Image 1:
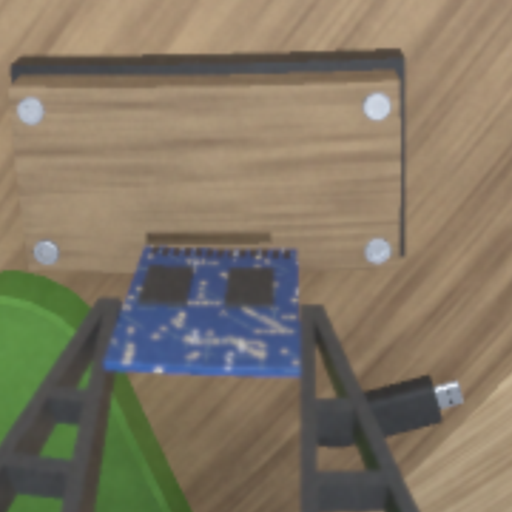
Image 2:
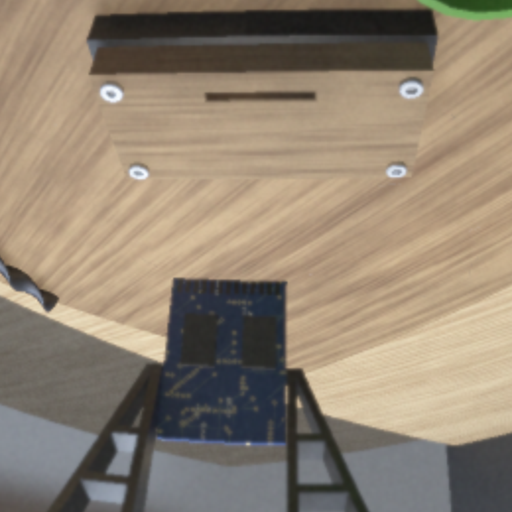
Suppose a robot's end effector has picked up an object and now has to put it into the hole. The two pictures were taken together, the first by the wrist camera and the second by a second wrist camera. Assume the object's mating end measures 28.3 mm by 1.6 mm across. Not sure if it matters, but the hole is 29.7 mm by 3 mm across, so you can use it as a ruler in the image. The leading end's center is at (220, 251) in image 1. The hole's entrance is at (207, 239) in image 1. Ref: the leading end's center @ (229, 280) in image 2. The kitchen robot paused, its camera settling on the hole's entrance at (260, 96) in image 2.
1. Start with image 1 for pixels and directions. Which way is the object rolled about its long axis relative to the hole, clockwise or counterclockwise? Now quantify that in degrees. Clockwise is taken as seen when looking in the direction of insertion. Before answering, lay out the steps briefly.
Across its leading end, its midline runs from (144, 249) to (297, 252)
Matched to the hole, that would run from (144, 251) to (297, 250)
So it's rolled about 2° clockwise
So: clockwise, 2°
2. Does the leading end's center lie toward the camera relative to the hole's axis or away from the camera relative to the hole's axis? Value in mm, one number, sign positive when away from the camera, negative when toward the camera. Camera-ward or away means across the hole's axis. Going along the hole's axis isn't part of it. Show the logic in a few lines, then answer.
Image 1: leading end at (220, 251), hole at (207, 239)
Image 2: leading end at (229, 280), hole at (260, 96)
Let g be the gap along the axis, d the offset away from image 1's camera, and s the offset to the right in image 1
s ≈ 3.1 mm
In image 1 it looks 1.8 mm out along the axis: 0.43 g + 0.9 d - 0.01 s = 1.8
In image 2 it looks 45.9 mm out along the axis: 0.74 g - 0.67 d - 0.09 s = 45.9
Solving: g = 44.8 mm, d = -19.4 mm
So: -19.4
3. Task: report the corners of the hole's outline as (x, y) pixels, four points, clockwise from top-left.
(145, 233), (270, 233), (270, 244), (146, 244)
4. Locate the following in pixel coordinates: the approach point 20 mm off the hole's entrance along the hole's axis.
(200, 277)
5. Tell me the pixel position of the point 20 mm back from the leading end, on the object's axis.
(212, 303)
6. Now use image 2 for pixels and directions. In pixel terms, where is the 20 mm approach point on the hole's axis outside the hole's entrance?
(257, 156)
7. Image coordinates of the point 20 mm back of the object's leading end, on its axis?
(225, 356)
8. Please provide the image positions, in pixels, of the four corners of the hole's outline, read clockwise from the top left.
(204, 93), (316, 92), (316, 100), (206, 101)
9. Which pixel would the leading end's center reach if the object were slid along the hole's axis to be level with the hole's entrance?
(239, 139)
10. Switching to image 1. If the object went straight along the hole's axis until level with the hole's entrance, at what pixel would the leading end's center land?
(234, 168)
